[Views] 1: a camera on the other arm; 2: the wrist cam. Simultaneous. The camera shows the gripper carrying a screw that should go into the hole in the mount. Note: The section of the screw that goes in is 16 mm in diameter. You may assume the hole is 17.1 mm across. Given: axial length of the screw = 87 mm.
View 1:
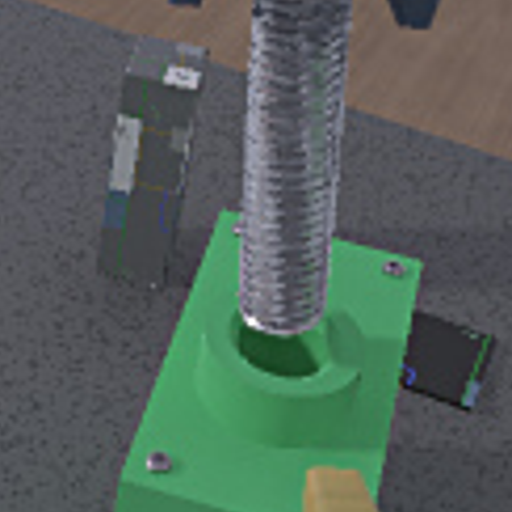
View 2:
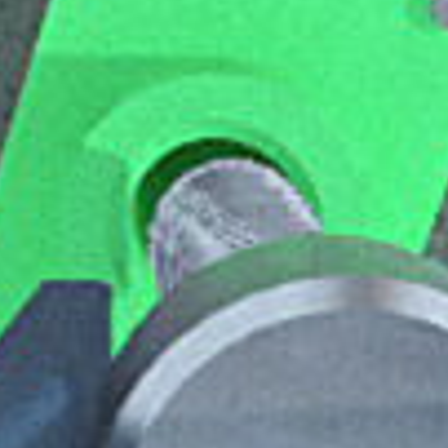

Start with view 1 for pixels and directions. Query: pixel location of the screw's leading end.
(281, 307)

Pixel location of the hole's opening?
(285, 337)

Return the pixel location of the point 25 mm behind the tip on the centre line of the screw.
(289, 196)

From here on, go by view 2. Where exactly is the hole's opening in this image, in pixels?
(214, 228)

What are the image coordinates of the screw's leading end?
(231, 242)

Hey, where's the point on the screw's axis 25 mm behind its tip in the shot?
(255, 301)

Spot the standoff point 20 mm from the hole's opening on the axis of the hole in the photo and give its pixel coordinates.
(205, 271)

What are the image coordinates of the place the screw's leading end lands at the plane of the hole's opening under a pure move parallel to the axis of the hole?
(233, 228)

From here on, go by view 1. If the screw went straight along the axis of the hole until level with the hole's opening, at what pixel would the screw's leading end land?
(275, 336)

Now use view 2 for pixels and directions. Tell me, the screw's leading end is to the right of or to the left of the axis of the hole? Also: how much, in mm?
2 mm right

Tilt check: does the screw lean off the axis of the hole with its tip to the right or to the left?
Left

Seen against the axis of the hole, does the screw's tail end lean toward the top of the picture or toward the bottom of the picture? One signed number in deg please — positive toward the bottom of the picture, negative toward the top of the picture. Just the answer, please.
1
